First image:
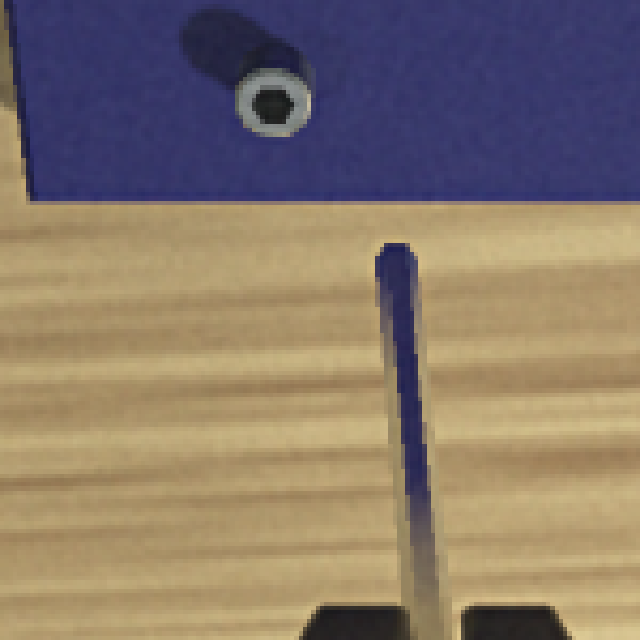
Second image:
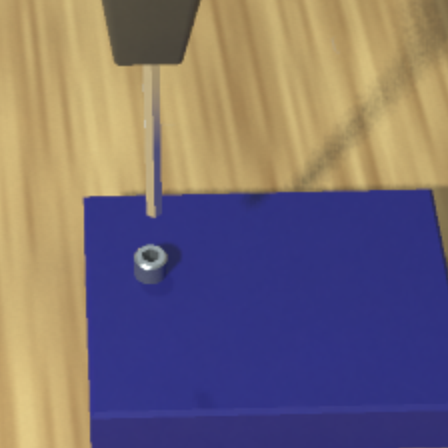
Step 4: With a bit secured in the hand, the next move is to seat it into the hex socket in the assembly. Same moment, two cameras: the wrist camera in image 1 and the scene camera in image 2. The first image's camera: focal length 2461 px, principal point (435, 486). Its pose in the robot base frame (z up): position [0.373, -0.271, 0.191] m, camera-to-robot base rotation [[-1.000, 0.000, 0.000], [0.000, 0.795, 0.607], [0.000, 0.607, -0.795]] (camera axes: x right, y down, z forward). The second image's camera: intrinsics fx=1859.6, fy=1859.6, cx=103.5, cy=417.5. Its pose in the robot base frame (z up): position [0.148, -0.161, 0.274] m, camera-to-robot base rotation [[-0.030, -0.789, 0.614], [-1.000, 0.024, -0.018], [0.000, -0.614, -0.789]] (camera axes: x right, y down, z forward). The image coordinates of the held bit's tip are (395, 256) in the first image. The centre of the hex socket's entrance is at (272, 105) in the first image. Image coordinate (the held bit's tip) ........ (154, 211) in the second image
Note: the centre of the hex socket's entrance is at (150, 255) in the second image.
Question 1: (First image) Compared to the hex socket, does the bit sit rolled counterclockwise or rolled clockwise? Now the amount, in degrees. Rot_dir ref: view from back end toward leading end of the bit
Unclear from this view: probably between 5° clockwise and 24° counterclockwise. I'd look again from closer, or from another side.

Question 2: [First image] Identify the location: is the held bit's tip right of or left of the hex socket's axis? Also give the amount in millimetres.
10.0 mm right

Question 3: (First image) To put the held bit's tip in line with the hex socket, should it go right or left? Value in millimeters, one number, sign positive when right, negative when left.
-10.0

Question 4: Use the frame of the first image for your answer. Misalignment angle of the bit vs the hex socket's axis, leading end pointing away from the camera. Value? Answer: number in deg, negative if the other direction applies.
-2
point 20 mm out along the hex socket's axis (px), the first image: (258, 238)
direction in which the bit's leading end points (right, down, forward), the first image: [-0.06, -0.64, 0.77]
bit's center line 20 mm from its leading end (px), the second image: (152, 133)
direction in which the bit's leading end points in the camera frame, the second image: [0.04, 0.56, 0.83]
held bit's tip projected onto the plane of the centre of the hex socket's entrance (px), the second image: (151, 295)
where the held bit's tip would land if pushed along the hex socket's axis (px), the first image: (399, 108)
